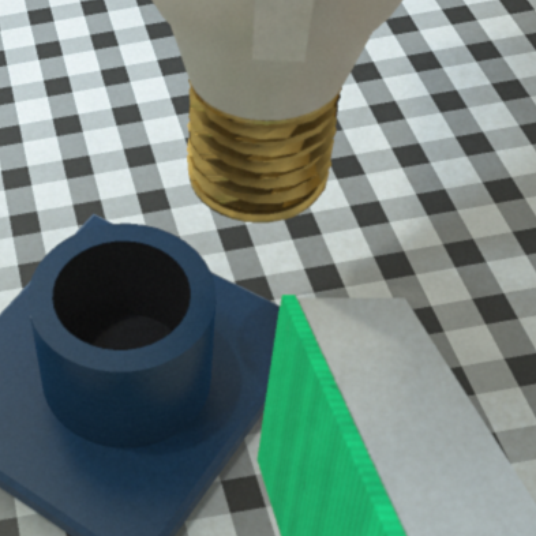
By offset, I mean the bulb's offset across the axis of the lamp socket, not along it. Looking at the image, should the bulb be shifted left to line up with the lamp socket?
Yes
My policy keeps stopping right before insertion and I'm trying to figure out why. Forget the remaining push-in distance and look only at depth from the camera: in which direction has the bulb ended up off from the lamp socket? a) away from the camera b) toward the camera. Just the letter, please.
a
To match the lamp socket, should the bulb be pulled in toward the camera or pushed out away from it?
Pulled in
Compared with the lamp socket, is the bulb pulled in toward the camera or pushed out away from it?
Pushed out
